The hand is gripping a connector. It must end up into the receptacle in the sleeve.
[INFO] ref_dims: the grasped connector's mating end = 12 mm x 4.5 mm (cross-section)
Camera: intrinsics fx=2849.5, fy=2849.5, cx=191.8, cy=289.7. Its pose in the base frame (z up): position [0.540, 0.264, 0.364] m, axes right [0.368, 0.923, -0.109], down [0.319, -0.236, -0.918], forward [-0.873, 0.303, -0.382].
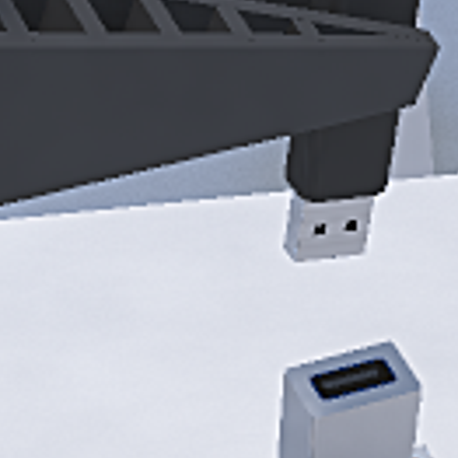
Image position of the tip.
[323, 251]
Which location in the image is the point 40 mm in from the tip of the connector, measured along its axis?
[362, 20]
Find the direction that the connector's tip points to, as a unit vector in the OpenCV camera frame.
[-0.11, 0.84, 0.54]
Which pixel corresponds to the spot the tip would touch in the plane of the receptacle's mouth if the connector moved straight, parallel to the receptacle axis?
[312, 381]
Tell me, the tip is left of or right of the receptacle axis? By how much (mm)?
Left, 6.5 mm
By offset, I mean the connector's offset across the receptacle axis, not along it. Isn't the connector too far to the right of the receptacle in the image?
No
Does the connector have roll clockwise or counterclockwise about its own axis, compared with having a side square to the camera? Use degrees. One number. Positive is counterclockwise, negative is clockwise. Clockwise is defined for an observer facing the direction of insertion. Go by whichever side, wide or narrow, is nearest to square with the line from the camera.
30
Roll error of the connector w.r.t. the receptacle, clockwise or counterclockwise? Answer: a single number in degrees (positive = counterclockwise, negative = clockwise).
0
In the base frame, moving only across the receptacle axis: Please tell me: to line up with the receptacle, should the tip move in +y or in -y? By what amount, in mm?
+y, 6.4 mm
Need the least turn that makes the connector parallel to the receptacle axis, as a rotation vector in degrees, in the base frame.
[7, 7, -3]
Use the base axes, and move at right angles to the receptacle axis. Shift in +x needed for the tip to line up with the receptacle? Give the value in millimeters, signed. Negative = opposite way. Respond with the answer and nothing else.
1.7
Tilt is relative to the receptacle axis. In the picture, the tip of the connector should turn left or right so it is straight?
right
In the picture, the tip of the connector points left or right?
left
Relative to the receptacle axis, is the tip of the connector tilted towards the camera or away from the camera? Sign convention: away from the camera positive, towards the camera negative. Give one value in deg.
-10
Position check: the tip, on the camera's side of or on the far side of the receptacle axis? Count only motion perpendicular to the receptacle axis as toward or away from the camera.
Camera's side
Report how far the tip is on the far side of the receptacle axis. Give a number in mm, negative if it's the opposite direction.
-1.5
